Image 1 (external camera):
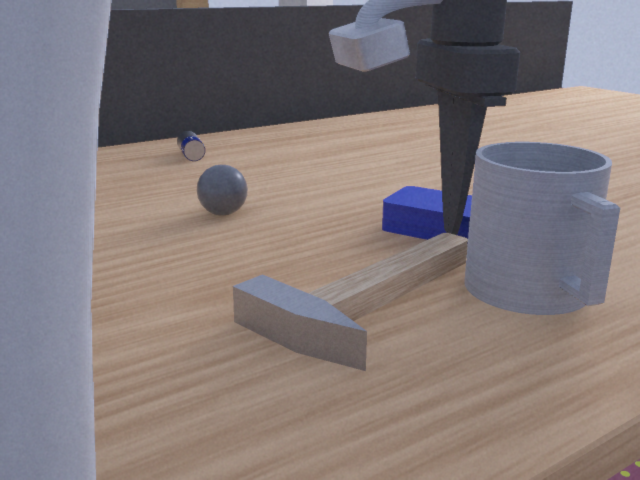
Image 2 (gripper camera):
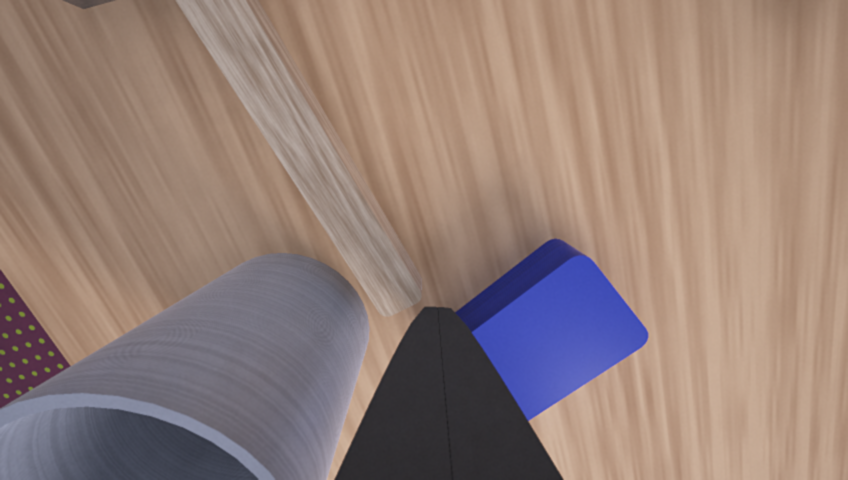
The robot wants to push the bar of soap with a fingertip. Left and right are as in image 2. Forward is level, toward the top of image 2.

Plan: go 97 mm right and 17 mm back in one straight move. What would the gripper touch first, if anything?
The bar of soap
